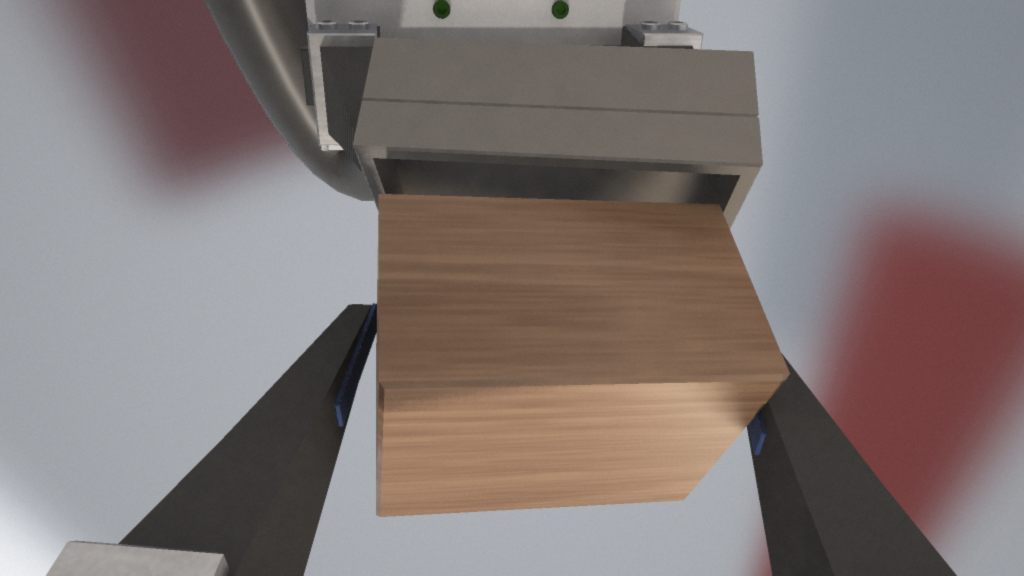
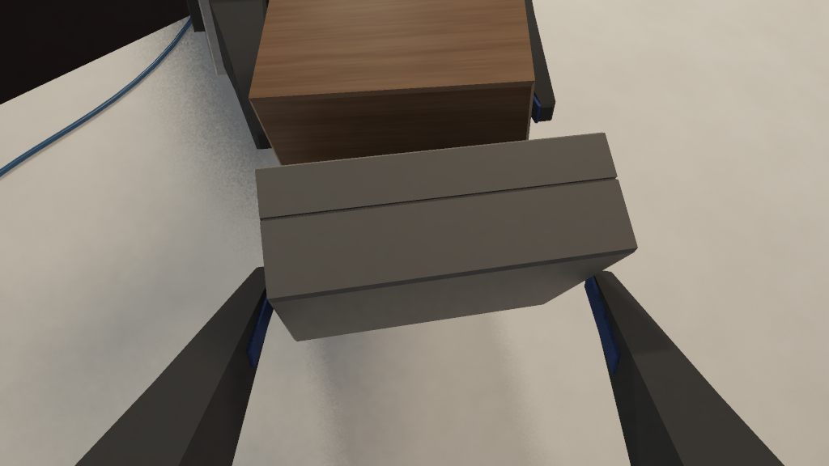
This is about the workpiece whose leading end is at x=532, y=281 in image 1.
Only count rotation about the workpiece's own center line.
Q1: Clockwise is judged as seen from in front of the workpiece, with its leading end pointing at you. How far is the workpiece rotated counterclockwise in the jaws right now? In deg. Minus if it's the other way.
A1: 10

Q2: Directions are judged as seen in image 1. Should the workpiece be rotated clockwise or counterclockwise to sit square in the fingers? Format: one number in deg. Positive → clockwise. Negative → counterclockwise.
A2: -10

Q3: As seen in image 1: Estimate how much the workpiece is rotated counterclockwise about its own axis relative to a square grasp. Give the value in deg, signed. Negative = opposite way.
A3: -10
